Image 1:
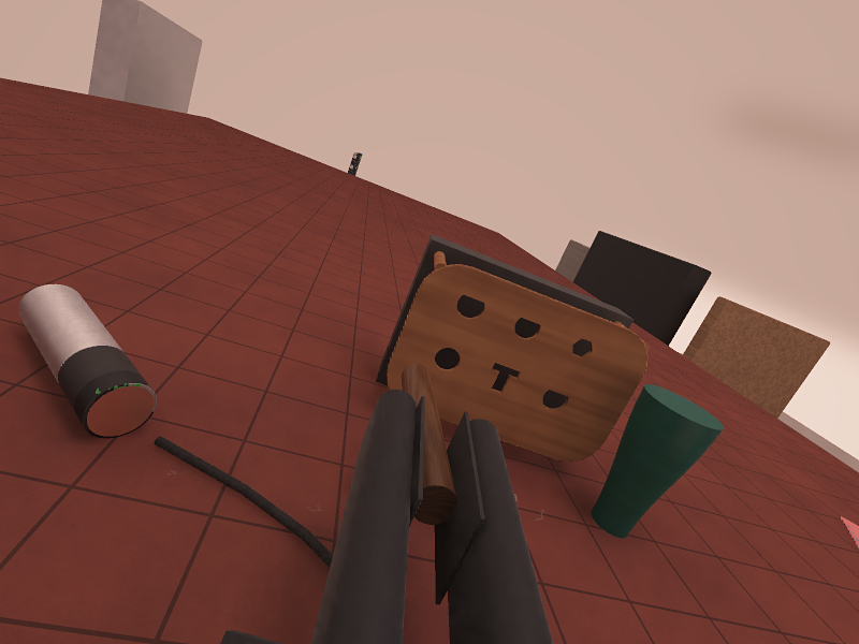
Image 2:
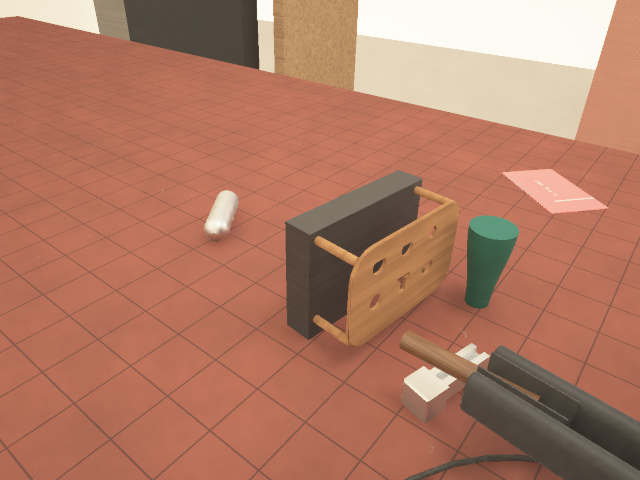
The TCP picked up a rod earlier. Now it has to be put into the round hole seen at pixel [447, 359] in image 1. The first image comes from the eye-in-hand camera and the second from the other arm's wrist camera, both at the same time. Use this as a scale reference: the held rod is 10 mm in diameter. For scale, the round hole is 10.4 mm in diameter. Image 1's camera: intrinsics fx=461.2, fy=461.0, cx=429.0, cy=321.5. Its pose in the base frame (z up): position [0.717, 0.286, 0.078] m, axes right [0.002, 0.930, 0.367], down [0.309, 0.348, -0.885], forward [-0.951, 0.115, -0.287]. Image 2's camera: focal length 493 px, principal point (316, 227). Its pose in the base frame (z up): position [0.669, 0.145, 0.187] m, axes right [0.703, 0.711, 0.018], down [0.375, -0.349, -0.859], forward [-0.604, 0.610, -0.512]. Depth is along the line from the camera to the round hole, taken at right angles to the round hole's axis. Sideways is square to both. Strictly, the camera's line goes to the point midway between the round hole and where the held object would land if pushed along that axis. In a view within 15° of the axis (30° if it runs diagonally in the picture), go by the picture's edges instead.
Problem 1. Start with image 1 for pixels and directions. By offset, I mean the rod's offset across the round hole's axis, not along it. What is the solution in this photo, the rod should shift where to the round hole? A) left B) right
B

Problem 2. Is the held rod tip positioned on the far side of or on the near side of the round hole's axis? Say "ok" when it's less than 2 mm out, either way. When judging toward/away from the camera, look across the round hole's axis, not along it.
Near side

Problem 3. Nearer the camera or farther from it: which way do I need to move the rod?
Farther from it.
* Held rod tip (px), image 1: (415, 377)
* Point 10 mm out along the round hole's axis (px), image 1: (448, 369)
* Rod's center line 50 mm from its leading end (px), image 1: (428, 463)
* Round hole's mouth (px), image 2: (375, 301)
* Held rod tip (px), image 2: (404, 339)
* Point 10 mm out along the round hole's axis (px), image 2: (390, 310)
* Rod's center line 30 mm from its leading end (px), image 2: (460, 368)
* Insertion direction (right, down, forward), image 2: [-0.70, -0.38, 0.61]
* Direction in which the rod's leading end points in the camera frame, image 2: [-0.76, -0.32, 0.57]
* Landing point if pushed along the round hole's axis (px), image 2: (360, 311)
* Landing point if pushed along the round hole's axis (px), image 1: (417, 346)

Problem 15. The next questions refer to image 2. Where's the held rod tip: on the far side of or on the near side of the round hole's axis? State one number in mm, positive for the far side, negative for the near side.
-10.0

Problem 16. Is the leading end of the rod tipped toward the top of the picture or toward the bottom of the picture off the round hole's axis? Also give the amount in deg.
Down, 4.7 degrees

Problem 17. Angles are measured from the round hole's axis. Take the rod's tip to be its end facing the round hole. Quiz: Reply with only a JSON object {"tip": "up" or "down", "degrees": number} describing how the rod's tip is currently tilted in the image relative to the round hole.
{"tip": "down", "degrees": 4.7}
